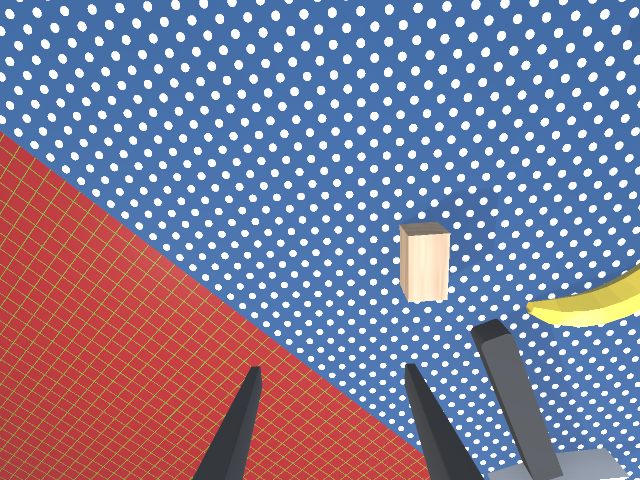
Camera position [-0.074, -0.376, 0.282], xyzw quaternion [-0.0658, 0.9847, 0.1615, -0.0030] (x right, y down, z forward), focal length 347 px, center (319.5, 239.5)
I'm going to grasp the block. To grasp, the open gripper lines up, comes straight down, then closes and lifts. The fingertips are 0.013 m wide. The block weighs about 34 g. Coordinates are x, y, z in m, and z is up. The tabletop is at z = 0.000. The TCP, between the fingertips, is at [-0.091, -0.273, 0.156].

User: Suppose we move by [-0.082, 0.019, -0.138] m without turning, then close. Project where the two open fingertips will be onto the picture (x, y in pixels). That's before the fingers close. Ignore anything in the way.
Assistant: [385, 292] and [460, 290]

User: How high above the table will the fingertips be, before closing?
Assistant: 0.018 m

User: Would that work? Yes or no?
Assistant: Yes

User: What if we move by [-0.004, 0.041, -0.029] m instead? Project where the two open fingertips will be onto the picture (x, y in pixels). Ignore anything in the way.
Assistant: [272, 400] and [385, 398]

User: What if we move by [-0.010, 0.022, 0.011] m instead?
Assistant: [275, 438] and [421, 436]

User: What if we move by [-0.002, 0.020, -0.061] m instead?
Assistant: [279, 334] and [380, 332]

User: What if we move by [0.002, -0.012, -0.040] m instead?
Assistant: [272, 306] and [389, 303]

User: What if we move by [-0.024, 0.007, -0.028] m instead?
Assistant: [314, 355] and [435, 353]

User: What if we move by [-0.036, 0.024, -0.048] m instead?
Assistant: [332, 359] and [438, 357]

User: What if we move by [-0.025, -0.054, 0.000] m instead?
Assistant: [335, 271] and [497, 267]
